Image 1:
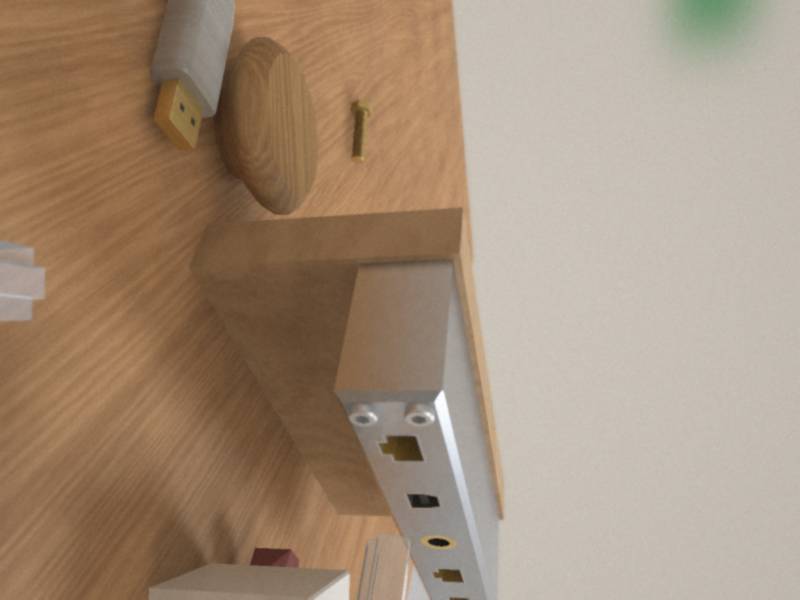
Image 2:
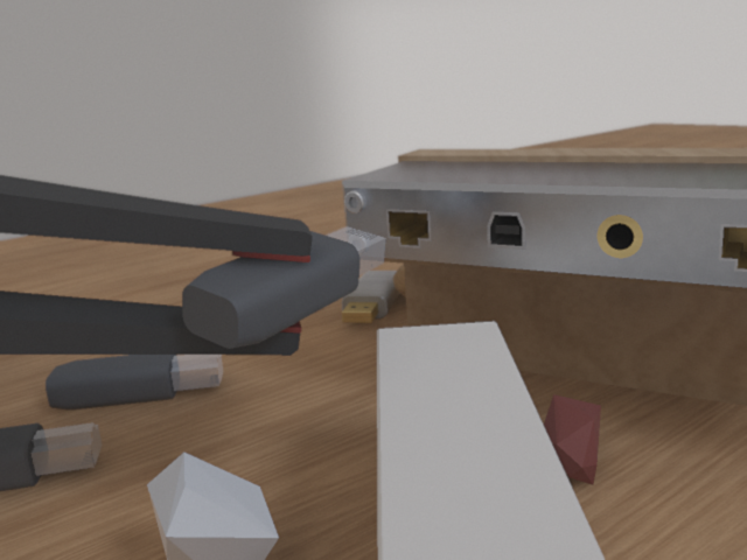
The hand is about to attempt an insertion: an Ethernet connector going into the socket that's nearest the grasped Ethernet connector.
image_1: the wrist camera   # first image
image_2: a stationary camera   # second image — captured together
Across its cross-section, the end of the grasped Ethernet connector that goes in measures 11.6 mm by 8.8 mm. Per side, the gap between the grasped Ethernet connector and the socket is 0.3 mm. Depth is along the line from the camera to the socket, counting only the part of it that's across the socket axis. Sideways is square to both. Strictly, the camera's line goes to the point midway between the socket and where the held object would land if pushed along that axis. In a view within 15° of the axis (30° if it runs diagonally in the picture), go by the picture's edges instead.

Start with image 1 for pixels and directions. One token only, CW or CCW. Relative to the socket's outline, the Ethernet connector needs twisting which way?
CCW
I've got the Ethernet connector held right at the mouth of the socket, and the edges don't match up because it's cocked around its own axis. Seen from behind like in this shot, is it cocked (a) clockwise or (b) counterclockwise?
a
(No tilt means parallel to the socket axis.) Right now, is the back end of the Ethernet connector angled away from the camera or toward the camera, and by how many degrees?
Toward the camera, 3 degrees
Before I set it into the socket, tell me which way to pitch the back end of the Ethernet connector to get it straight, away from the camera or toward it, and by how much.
Away from the camera by 3°
